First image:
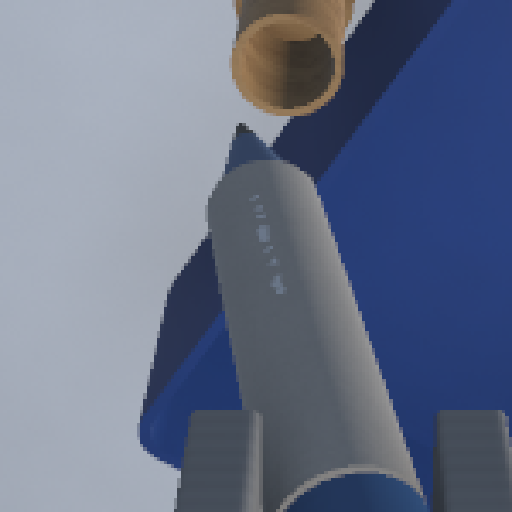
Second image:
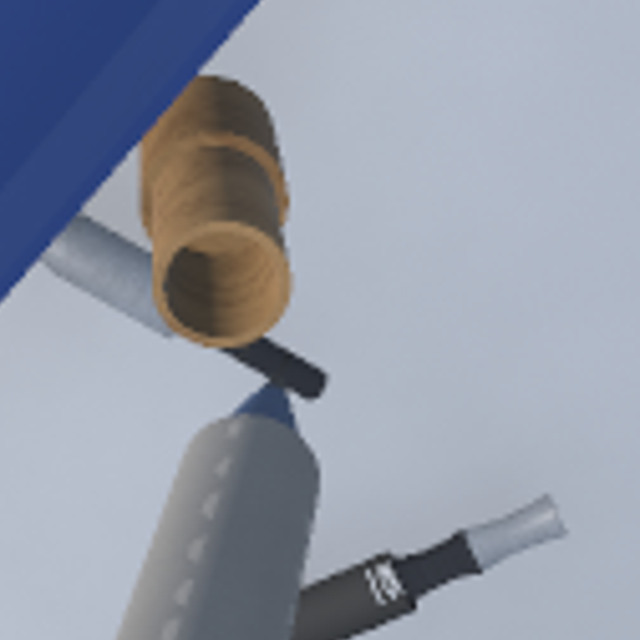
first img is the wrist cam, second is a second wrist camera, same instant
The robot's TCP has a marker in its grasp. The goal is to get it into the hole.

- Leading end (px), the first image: (241, 127)
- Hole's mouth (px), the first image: (287, 65)
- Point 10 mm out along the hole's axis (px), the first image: (284, 89)
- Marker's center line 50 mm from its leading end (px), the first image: (289, 308)
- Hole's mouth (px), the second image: (221, 286)
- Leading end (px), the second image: (276, 381)
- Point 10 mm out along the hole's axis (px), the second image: (224, 315)
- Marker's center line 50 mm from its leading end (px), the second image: (217, 591)
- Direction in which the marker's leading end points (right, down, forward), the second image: [0.19, -0.40, 0.90]
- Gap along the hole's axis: 26 mm
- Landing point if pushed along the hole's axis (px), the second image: (263, 295)
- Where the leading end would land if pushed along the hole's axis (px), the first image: (252, 60)
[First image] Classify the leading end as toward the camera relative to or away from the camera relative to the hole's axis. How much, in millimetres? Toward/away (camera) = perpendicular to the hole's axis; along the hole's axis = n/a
0 mm
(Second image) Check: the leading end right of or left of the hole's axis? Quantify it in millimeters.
Right, 6 mm
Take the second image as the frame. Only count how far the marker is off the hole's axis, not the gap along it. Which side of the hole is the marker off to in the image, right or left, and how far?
Right, 6 mm
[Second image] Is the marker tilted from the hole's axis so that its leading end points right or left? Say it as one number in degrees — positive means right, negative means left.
10.5
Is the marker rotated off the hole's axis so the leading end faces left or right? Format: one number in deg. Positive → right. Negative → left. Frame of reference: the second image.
10.5
